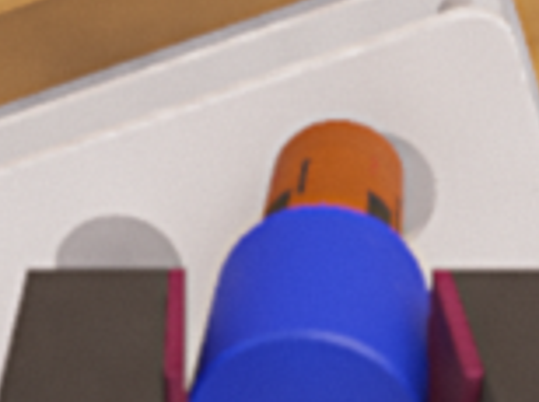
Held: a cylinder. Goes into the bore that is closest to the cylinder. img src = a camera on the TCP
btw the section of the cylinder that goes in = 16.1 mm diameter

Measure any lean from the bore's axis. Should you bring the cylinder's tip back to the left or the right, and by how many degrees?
The left, 4°
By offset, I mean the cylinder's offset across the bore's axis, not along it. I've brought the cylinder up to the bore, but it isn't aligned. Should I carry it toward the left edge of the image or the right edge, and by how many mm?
The right edge, 3.4 mm
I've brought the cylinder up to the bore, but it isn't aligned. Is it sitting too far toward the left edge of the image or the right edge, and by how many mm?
The left edge, 3.4 mm
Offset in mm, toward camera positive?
4.8 mm
